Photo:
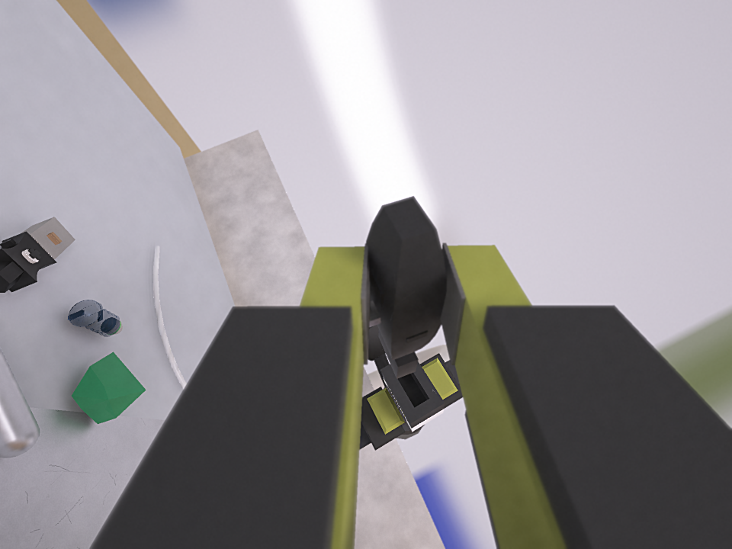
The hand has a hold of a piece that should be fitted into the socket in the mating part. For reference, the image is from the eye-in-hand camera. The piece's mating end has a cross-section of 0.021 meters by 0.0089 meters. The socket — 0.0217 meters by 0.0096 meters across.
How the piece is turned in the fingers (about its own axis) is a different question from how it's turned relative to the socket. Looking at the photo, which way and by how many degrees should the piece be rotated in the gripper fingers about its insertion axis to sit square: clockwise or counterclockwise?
clockwise, 22°
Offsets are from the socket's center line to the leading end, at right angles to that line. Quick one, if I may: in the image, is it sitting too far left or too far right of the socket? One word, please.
left
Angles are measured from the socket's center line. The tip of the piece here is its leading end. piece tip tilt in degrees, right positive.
-6
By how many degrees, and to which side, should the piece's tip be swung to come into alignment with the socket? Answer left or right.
6 degrees, right
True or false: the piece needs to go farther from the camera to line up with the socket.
False
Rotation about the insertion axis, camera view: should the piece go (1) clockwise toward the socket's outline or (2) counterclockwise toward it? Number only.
2
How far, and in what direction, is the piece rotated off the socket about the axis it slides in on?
7 degrees clockwise
